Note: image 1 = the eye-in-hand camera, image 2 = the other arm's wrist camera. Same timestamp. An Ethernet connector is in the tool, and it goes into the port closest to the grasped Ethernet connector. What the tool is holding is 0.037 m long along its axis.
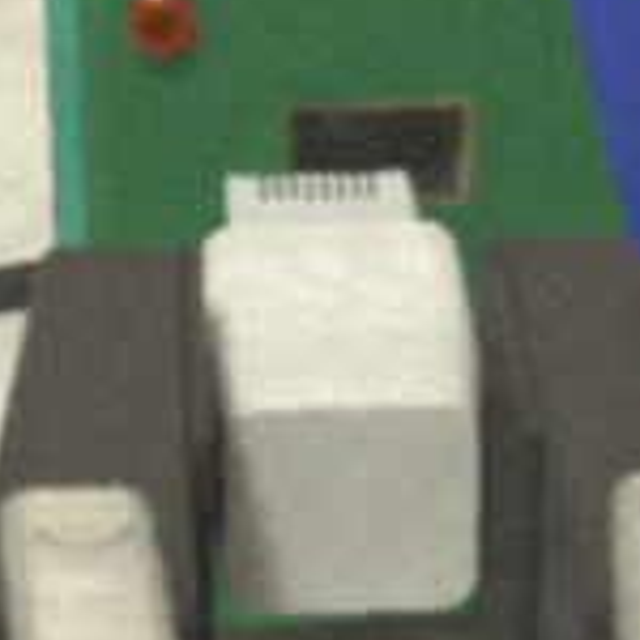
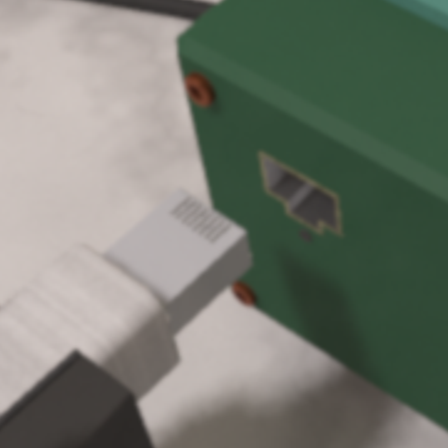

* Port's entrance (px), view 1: (378, 153)
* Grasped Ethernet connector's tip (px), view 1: (316, 219)
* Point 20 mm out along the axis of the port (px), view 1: (412, 285)
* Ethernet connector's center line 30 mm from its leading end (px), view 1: (344, 448)
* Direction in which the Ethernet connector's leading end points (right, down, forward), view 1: [-0.05, -0.41, 0.91]
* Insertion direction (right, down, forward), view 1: [-0.08, -0.41, 0.91]
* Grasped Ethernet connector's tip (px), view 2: (217, 225)
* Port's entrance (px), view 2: (300, 193)
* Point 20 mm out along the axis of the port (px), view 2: (195, 296)
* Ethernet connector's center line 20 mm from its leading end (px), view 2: (101, 328)
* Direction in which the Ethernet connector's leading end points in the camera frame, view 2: [0.65, -0.65, 0.40]
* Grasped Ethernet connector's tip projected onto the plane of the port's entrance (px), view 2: (269, 174)
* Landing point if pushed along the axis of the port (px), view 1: (302, 154)
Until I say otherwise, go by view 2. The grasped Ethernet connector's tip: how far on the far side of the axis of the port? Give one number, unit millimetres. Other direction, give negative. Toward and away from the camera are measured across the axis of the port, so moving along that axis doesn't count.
2.7
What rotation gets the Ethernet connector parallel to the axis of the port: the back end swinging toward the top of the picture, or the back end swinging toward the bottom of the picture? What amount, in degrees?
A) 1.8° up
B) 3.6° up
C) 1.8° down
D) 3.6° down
C
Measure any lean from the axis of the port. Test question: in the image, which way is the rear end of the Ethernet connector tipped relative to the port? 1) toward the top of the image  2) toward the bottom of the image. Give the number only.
1
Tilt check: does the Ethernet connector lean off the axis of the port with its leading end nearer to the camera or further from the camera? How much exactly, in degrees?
Nearer, 1.0°
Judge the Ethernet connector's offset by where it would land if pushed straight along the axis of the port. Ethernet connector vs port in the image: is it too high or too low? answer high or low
high
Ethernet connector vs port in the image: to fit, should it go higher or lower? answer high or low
low
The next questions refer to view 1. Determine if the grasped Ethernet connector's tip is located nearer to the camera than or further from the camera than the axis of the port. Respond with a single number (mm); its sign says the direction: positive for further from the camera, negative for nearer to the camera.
-1.2
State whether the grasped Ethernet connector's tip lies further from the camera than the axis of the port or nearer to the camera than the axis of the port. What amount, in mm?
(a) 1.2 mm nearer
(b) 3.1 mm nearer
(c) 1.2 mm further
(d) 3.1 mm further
a
